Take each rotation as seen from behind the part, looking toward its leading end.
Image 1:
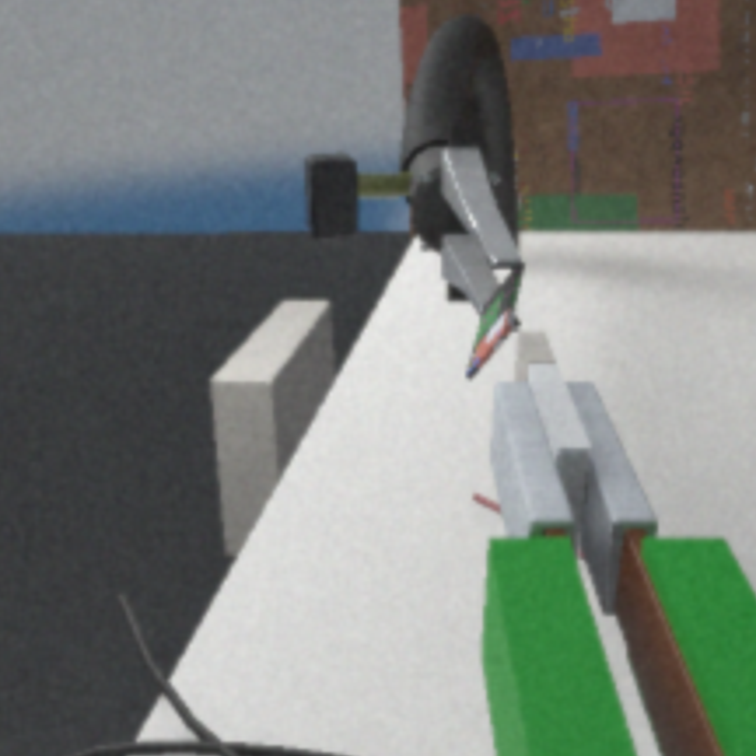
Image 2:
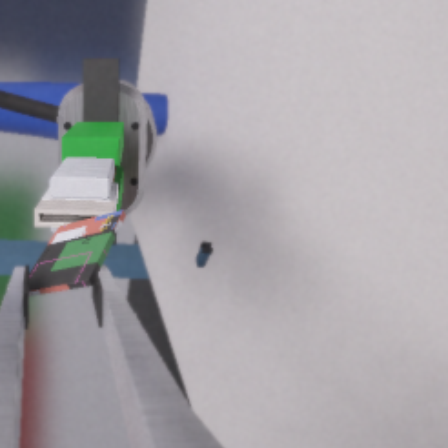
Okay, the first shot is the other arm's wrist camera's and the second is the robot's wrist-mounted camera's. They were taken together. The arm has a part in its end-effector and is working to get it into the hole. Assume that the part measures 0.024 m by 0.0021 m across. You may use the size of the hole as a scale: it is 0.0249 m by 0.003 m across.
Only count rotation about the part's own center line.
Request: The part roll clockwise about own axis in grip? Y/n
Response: no
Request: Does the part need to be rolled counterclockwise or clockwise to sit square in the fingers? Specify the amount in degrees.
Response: clockwise, 31°
